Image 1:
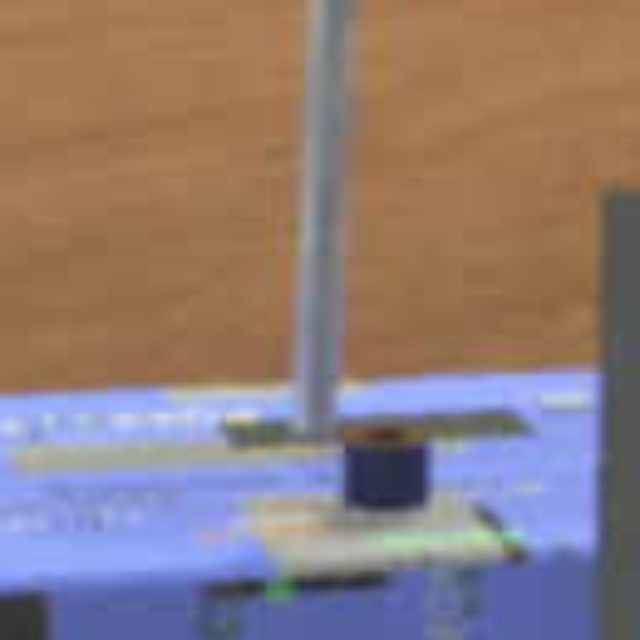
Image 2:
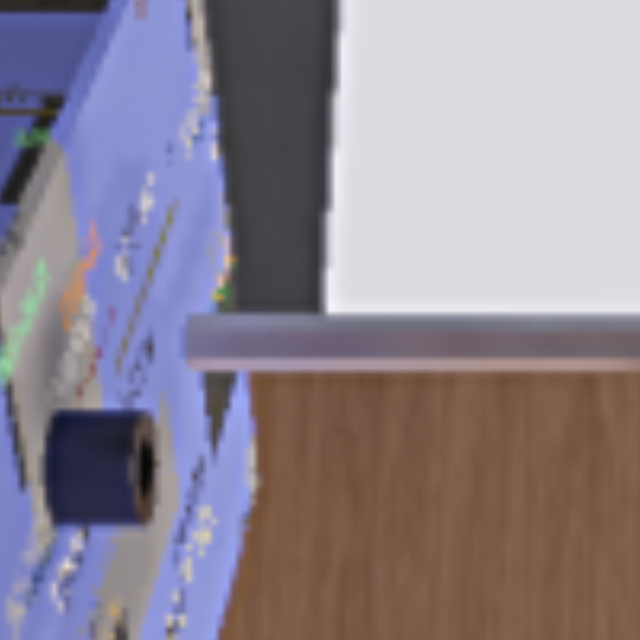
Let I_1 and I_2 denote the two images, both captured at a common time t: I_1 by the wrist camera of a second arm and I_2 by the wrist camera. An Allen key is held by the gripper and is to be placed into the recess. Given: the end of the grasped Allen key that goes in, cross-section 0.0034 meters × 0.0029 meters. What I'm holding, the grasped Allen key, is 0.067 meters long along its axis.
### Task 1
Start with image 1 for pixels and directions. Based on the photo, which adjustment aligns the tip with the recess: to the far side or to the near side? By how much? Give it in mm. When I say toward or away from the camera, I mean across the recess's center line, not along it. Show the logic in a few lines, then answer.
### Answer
Image 1: tip at [313, 430], recess at [386, 435]
Image 2: tip at [187, 342], recess at [145, 467]
Let g be the gap along the axis, d the offset away from image 1's camera, and s the offset to the right in image 1
s ≈ -5.4 mm
In image 1 it looks 0.3 mm out along the axis: 0.97 g + 0.25 d = 0.3
In image 2 it looks -7.3 mm across the axis (down is positive): 0.92 d + 0.4 s = -7.3
Solving: g = 1.7 mm, d = -5.6 mm
Answer: far side, 5.6 mm
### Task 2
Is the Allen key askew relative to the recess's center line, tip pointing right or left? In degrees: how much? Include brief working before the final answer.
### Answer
Tip at [313, 430]
30 mm back along its center line: [332, 18]
If it were straight, that would be at [312, 16]
The difference has a component of 20.3 px right
At about 14.24 px/mm, that's 20.3 / 14.24 = 1.4 mm
Its tail end leans asin(1.4 / 30) = 3° that way, so its tip points left
Answer: left, 3 degrees
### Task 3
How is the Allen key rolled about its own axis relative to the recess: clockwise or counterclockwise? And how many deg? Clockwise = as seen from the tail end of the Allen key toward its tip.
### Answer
Hard to tell from this view: somewhere between 25 degrees clockwise and 3 degrees counterclockwise. A closer look or another angle would help.
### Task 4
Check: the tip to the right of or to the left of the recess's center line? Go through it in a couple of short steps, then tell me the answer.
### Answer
Tip at [313, 430], recess at [386, 435]
Gap along the axis ≈ 1.8 mm
Pushed straight in, it lands at [313, 454]
Its miss has a component of 72.2 px left
Scale that way ≈ 13.48 px/mm
Offset = 72.2 / 13.48 = 5.4 mm
Answer: left
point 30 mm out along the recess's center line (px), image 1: [387, 32]
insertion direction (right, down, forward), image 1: [-0.02, 0.95, 0.32]
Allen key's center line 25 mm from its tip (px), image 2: [613, 343]
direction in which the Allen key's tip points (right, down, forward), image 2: [-1.00, 0.00, 0.05]
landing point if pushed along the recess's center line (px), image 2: [157, 342]
